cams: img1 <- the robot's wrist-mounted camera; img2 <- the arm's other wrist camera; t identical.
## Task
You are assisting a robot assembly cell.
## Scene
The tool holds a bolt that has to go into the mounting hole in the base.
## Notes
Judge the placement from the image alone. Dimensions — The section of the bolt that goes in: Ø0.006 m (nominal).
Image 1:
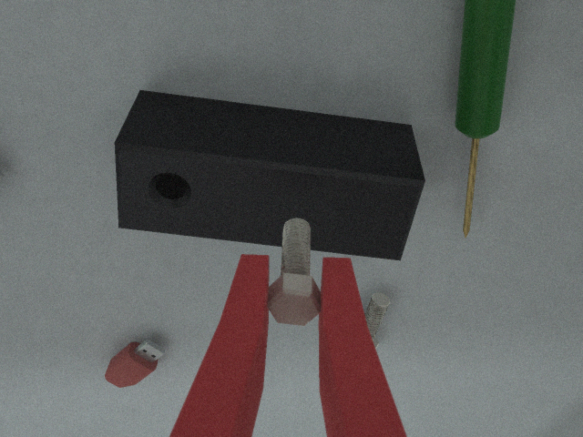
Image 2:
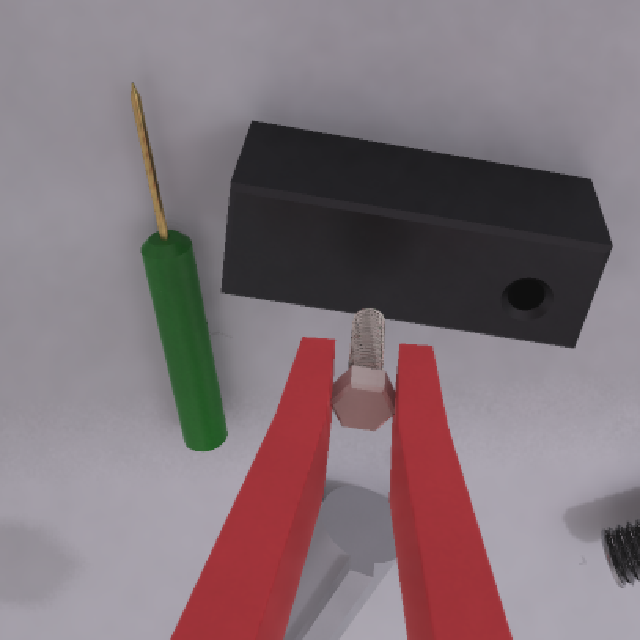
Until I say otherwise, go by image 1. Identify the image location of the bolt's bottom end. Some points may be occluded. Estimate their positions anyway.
[296, 228]

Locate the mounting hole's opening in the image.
[169, 190]

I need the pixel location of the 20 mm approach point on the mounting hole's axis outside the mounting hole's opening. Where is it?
[152, 246]

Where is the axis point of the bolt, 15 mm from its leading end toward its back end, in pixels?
[295, 275]

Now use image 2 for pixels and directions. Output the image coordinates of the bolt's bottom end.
[369, 320]

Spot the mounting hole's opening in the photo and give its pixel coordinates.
[527, 299]

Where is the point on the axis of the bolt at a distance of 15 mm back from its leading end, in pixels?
[365, 373]

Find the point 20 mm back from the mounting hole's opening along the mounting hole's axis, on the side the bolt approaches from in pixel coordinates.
[538, 366]

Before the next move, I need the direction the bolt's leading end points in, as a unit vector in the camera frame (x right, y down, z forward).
[0.03, -0.56, 0.82]

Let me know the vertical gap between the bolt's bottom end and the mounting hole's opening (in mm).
11 mm

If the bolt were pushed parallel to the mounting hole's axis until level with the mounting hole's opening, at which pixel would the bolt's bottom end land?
[371, 285]

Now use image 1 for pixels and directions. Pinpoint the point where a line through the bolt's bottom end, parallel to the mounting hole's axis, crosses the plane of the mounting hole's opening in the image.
[297, 197]

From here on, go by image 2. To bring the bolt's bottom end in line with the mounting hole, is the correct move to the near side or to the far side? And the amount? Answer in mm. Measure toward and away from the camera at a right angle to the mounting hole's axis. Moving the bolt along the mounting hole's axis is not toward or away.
Far side, 5 mm

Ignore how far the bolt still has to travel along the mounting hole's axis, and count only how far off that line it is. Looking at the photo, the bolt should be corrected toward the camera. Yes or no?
No
